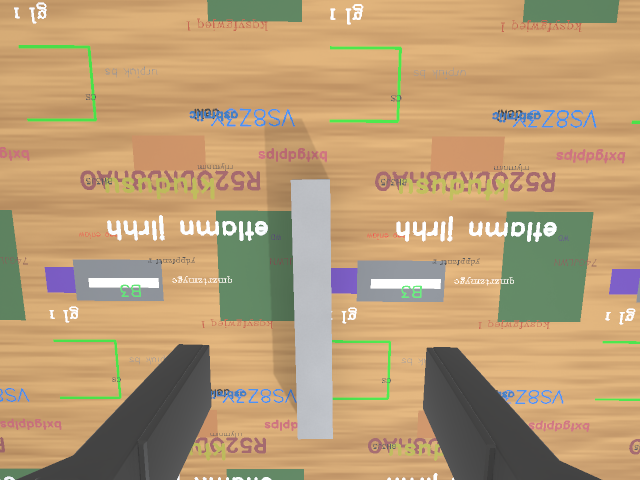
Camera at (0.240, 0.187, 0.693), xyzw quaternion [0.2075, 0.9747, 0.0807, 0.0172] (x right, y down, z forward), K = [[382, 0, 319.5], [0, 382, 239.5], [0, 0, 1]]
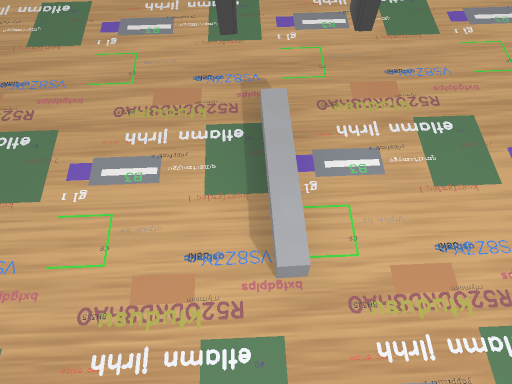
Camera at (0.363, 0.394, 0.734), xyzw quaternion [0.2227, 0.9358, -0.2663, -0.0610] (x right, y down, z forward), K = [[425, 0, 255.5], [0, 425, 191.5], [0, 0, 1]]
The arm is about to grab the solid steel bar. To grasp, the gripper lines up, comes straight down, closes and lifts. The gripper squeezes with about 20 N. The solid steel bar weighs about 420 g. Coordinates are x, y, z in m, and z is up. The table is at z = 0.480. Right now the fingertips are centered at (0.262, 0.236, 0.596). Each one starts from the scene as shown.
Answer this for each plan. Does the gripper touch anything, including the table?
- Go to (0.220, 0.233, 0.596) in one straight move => No.
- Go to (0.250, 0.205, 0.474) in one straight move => Yes.
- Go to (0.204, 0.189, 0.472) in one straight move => Yes.
